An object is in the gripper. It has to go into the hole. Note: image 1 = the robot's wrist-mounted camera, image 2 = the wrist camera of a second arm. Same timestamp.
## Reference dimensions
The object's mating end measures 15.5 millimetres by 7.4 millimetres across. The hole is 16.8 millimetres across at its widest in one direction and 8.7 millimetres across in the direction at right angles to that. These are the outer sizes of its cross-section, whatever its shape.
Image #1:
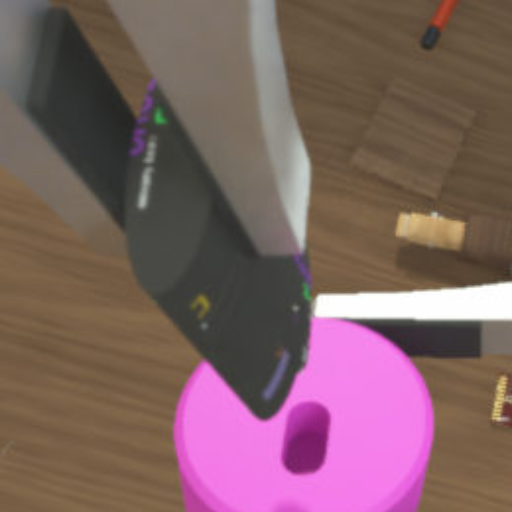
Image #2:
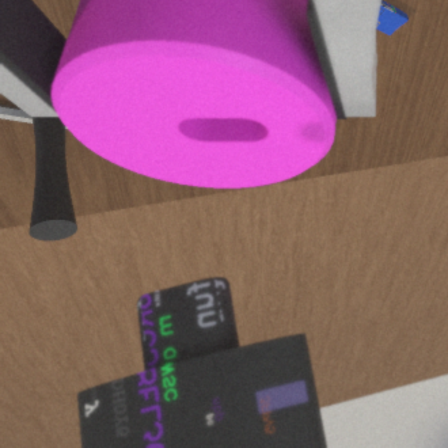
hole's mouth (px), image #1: [306, 437]
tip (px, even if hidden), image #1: [290, 338]
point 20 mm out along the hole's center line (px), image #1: [307, 384]
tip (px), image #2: [183, 288]
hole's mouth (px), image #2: [223, 130]
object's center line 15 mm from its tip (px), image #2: [195, 378]
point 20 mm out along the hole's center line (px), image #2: [206, 229]
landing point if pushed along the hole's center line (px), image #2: [210, 139]
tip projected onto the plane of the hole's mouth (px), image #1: [290, 421]
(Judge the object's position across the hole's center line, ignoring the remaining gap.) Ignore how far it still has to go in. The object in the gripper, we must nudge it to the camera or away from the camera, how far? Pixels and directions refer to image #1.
To the camera, 3.8 mm.
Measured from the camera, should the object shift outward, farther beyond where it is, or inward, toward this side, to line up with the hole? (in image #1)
Inward
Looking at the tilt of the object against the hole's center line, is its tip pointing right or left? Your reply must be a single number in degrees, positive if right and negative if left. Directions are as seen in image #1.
12
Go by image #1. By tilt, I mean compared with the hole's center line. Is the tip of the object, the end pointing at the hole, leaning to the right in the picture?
Yes
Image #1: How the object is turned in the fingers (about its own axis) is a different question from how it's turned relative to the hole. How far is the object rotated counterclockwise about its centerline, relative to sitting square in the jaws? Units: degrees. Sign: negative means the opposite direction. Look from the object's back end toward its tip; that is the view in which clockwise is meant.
0
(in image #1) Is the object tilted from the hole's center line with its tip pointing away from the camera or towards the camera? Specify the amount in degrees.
14 deg away
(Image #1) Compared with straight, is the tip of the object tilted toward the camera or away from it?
The tip is tilted 14° away from the camera.
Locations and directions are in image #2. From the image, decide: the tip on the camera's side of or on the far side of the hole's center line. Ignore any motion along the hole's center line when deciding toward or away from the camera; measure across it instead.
far side
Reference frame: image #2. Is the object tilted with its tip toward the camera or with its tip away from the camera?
It's tilted 5° with its tip toward the camera.
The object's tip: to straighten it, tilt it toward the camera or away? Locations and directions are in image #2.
Away, by 5°.
